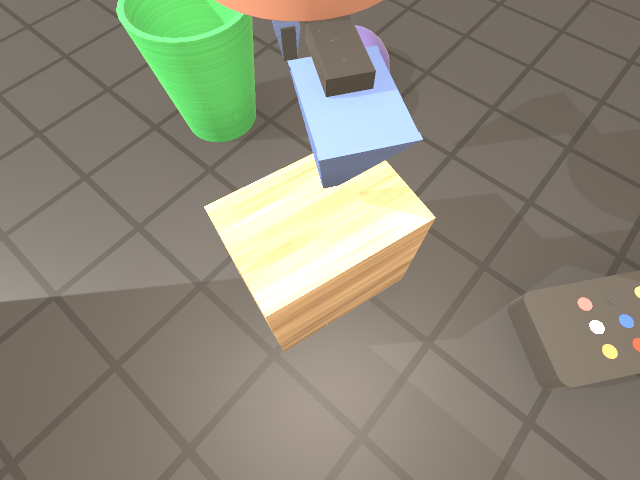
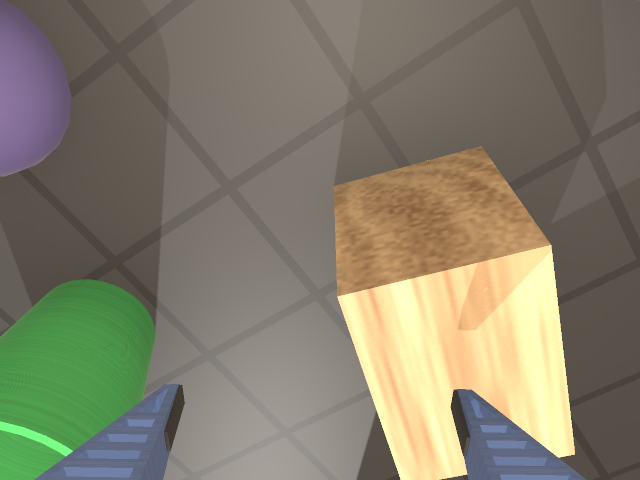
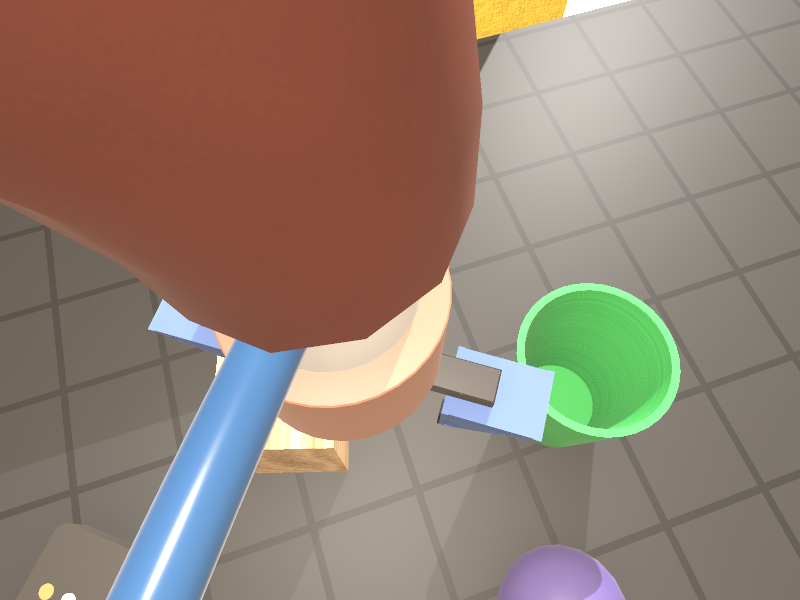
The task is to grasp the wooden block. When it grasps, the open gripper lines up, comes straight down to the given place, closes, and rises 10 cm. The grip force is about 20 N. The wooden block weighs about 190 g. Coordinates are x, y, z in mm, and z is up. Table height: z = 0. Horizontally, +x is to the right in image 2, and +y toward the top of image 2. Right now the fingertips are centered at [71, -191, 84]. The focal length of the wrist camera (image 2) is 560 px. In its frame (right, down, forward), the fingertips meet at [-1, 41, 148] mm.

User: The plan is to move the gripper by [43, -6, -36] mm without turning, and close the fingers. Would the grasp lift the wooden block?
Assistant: Yes.

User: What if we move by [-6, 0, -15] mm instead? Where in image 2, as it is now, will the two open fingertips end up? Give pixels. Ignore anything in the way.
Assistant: [175, 355] and [421, 359]
